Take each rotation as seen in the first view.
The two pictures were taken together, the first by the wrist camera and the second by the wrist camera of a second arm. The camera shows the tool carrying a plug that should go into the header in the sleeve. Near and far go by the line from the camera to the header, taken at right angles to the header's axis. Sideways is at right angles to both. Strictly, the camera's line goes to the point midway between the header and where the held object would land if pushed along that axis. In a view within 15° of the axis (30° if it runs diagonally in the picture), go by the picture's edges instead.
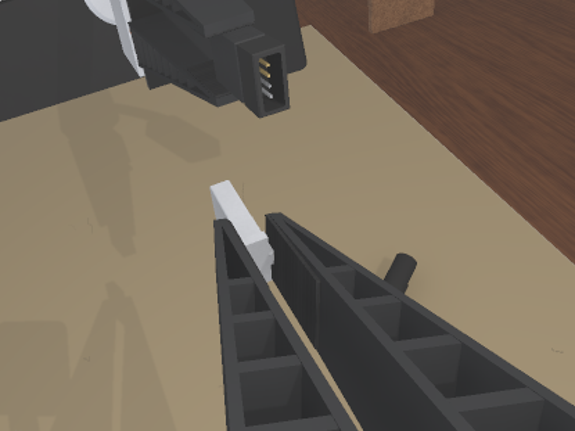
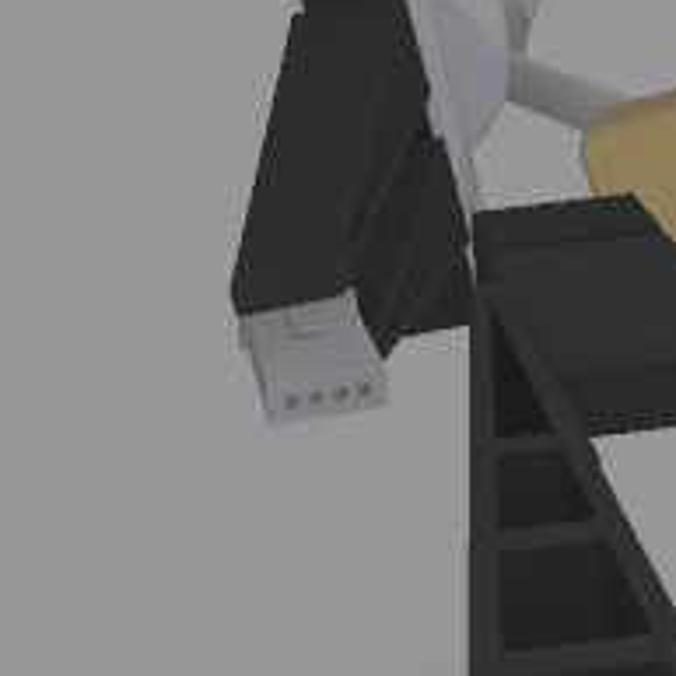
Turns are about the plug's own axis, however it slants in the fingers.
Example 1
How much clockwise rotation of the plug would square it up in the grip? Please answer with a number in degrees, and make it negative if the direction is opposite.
11
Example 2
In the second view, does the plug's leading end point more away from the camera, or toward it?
Toward
